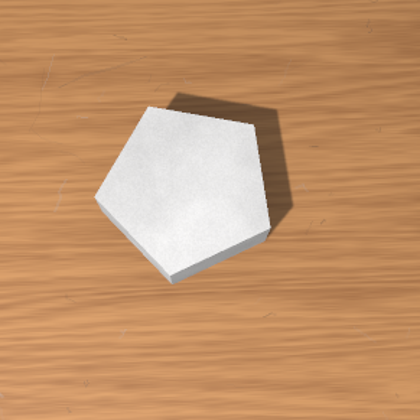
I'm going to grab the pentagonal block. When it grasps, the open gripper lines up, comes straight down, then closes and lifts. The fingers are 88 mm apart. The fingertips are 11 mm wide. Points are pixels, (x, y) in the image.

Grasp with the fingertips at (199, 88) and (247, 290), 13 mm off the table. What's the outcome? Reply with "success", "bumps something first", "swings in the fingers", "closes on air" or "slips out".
success
